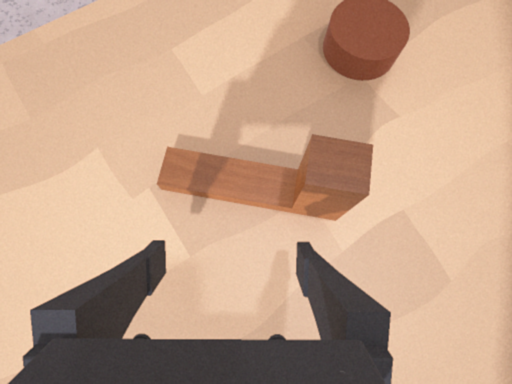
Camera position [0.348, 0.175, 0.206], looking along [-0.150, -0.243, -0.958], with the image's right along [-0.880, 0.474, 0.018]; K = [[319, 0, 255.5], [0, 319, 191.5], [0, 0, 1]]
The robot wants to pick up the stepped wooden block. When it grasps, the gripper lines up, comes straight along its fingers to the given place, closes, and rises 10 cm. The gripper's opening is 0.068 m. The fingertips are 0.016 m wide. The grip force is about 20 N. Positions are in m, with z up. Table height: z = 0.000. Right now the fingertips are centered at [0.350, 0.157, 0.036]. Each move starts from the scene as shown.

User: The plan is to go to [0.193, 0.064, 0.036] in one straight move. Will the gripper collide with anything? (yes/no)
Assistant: yes

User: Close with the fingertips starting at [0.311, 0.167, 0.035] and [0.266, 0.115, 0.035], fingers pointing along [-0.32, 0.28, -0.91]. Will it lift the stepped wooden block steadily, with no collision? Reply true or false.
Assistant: true

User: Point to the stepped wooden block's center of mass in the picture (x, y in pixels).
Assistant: [288, 181]

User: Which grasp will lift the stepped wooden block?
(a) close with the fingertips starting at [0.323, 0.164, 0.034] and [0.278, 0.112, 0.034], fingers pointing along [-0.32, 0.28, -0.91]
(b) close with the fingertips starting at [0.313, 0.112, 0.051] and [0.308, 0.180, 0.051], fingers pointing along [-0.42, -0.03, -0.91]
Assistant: (a)

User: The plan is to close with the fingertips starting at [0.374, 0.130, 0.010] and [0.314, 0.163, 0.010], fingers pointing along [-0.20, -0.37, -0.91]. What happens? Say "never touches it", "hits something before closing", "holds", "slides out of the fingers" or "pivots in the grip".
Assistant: never touches it

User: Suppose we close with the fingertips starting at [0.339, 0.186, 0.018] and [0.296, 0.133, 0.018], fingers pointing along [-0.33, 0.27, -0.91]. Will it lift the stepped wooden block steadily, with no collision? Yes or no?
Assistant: No

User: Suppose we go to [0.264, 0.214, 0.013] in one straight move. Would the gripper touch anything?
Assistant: No

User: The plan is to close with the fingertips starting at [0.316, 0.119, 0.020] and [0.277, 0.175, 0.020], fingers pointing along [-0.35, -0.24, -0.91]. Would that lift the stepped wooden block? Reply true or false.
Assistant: true

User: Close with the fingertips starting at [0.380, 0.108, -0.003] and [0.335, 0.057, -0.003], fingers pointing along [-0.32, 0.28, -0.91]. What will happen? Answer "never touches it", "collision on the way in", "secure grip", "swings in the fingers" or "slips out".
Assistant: collision on the way in

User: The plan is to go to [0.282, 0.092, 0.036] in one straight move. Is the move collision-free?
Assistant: No.
